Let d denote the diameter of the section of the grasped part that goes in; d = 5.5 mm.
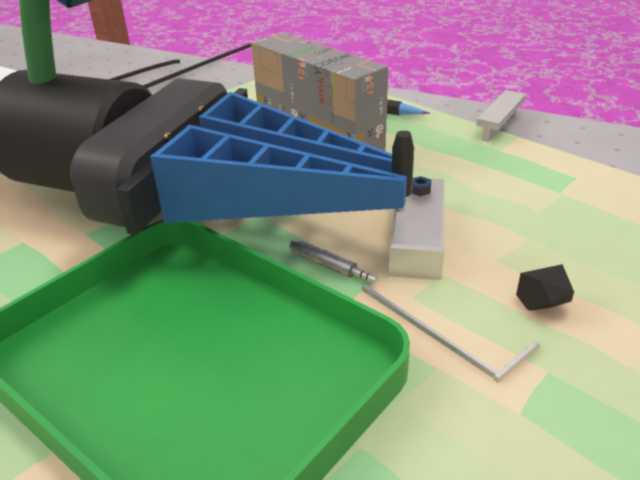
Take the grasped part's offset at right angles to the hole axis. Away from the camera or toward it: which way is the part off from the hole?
toward
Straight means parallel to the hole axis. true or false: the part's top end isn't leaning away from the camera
true
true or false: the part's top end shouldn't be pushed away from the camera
false
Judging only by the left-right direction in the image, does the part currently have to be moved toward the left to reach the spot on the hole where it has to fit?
No
